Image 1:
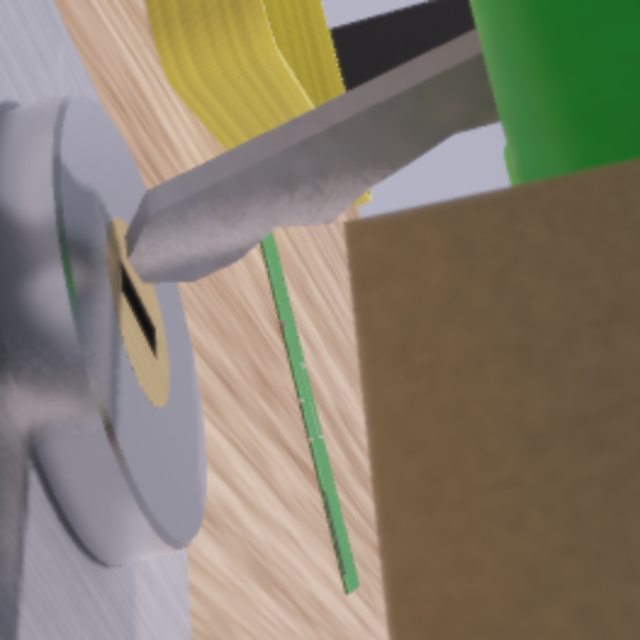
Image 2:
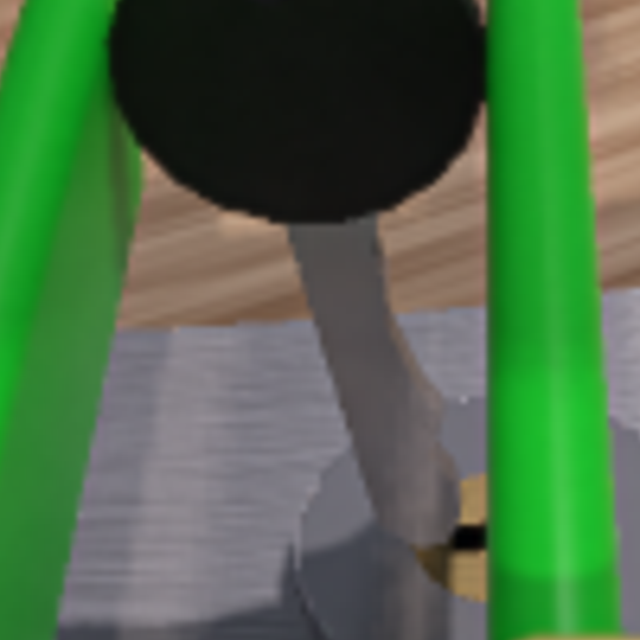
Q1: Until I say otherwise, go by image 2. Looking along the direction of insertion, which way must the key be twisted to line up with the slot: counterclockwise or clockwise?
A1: counterclockwise
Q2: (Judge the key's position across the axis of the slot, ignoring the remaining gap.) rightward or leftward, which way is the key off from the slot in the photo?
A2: leftward
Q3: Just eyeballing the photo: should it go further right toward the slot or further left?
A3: It should go further right.
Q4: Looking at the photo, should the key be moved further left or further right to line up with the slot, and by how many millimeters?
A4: Further right, 5 mm
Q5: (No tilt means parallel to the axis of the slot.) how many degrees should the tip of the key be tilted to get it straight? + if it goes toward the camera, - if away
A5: -7.1°
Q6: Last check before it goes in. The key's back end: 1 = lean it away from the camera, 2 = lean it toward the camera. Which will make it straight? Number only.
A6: 2
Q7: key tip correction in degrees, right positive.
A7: -8.0
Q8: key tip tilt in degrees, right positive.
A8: 8.0
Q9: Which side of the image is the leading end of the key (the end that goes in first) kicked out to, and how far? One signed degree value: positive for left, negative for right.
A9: -8.0°
